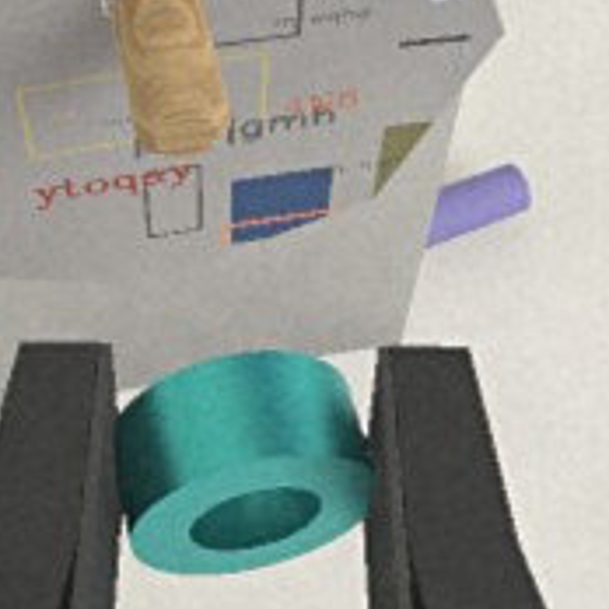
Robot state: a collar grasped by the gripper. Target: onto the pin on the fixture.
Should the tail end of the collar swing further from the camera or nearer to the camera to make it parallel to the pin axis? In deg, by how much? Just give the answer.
Further, 3°
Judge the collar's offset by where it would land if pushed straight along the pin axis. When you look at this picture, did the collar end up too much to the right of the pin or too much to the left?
left
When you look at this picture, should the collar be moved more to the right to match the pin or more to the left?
right
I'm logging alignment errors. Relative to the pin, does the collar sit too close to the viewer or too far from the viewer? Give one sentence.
It sits too far from the viewer.
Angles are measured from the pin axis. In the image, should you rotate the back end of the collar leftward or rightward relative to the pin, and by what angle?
Leftward, 2°
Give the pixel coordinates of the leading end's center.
(229, 419)
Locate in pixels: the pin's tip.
(186, 137)
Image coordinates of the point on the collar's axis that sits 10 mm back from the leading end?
(251, 501)
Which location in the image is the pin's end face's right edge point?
(217, 131)
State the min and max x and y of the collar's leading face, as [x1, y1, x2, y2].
[108, 348, 348, 479]
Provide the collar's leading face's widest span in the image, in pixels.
246 px
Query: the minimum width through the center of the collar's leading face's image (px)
119 px
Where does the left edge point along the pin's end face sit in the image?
(155, 144)
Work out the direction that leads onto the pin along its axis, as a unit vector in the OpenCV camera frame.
[-0.20, -0.91, 0.36]
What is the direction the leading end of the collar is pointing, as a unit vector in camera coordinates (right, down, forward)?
[-0.23, -0.88, 0.42]
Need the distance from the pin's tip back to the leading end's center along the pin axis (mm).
26.2 mm
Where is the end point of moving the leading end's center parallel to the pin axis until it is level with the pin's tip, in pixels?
(186, 219)
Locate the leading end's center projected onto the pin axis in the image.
(234, 349)
